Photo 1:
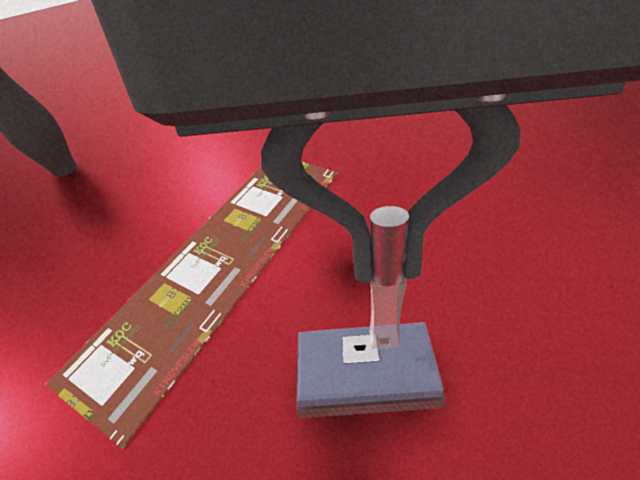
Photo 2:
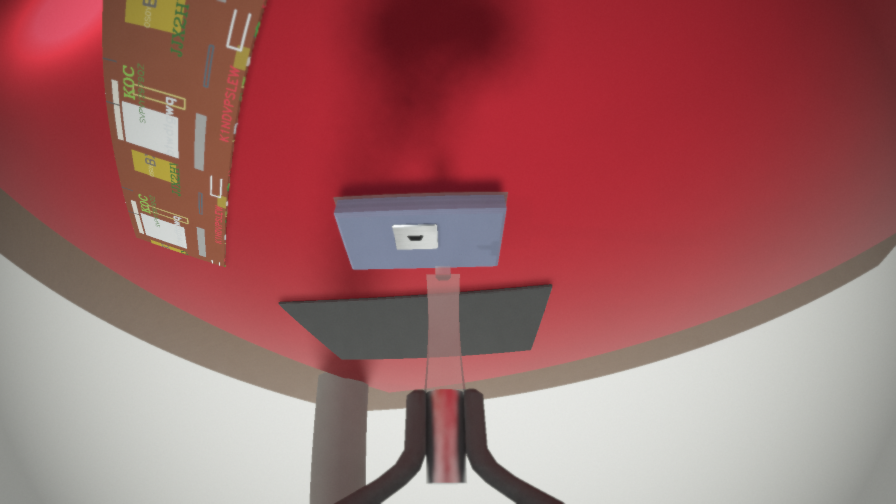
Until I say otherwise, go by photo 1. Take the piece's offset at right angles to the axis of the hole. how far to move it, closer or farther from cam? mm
farther, 4.0 mm

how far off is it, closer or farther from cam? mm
closer, 4.0 mm

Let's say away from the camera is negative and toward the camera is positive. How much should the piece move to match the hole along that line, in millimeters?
-4.0 mm

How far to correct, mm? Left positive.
10.5 mm

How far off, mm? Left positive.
-10.5 mm

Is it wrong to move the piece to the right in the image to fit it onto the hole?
Yes
